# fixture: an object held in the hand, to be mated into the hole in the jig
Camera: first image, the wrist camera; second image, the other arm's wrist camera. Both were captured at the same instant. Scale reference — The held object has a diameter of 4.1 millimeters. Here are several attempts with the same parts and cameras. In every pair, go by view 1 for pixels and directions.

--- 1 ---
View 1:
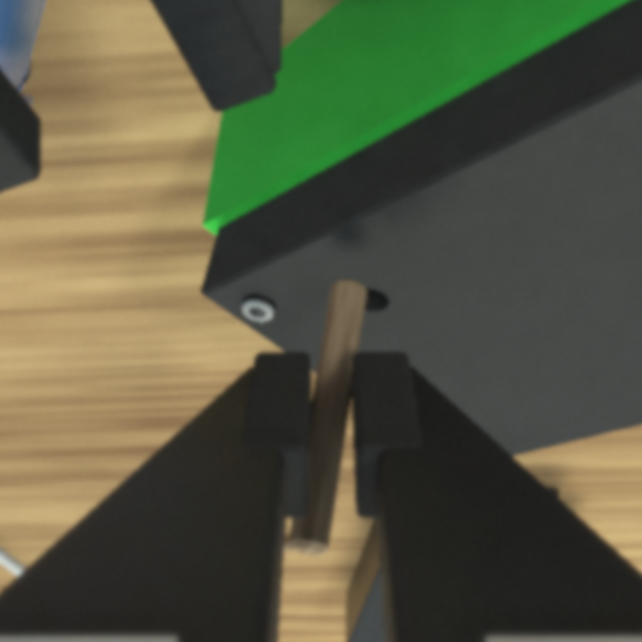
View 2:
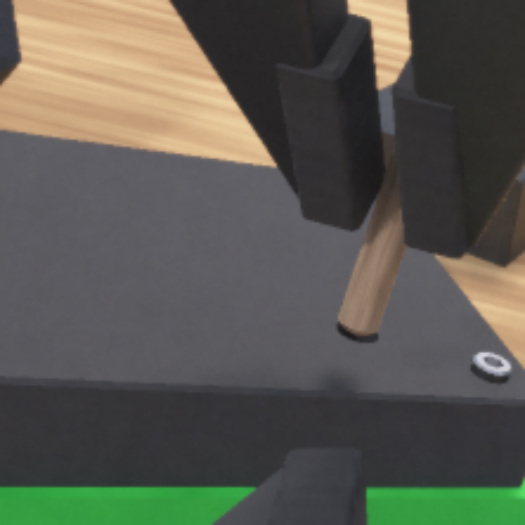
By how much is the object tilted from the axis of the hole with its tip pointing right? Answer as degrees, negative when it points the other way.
-1

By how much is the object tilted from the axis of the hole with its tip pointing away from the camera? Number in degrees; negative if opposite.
-7

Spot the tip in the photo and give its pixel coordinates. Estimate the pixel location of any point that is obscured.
(349, 285)

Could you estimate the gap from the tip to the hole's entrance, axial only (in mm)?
4.7

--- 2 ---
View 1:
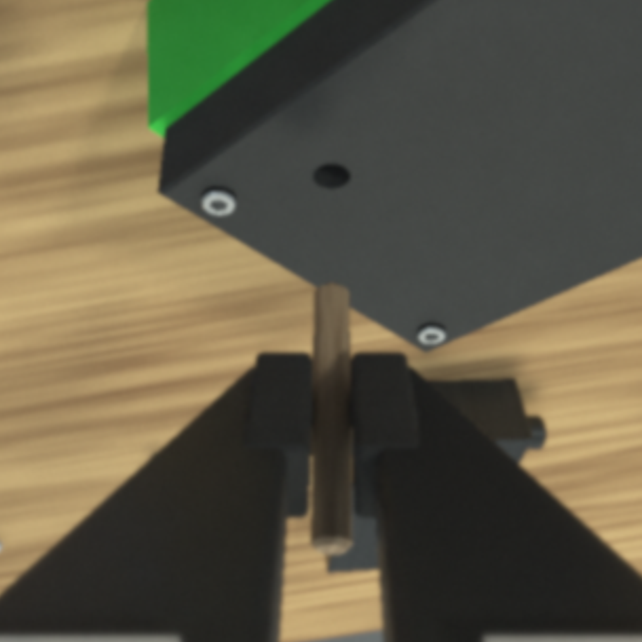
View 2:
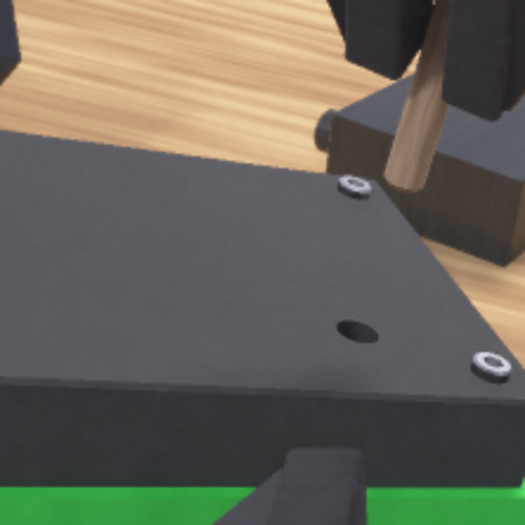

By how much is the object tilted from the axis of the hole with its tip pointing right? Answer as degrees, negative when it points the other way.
0

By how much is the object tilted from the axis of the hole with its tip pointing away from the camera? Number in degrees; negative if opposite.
0

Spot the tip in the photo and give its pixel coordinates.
(331, 290)

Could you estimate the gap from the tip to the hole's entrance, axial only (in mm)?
16.7

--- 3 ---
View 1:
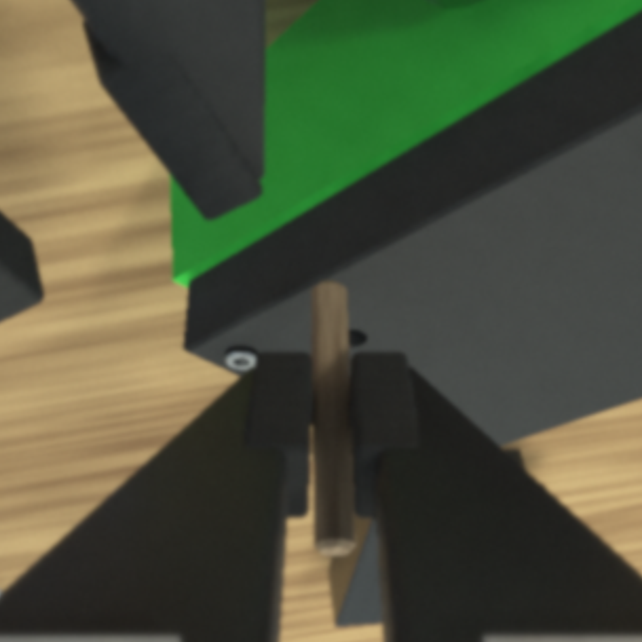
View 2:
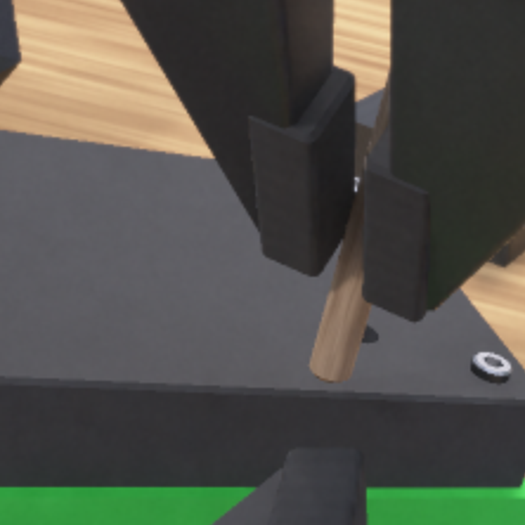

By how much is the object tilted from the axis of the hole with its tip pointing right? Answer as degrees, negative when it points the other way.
-1

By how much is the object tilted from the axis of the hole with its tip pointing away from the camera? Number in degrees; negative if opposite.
-1

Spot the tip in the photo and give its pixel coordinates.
(329, 287)

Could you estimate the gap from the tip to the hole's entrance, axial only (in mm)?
2.3
